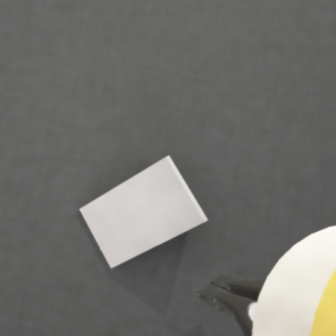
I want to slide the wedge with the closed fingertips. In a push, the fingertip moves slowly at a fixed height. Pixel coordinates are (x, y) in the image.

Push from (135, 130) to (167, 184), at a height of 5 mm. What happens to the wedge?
It slides, and turns clockwise by about 20° (seen from above).
